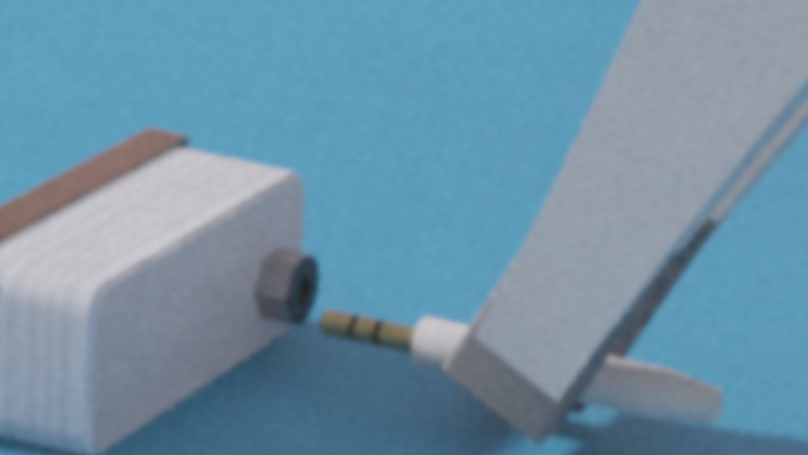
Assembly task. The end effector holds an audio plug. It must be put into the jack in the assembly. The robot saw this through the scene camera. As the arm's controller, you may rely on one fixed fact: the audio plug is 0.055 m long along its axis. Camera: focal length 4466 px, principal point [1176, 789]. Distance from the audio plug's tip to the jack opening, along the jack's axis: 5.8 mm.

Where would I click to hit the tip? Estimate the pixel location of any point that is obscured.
[323, 321]

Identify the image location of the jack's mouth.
[304, 289]

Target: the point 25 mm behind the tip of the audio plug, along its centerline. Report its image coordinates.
[499, 359]

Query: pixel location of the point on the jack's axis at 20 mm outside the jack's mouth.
[443, 319]

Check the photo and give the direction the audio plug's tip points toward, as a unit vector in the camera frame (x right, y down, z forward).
[-0.96, -0.22, 0.18]

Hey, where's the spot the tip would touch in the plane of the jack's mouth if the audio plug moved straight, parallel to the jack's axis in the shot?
[282, 312]

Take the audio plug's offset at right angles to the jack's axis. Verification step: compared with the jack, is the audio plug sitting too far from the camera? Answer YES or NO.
NO
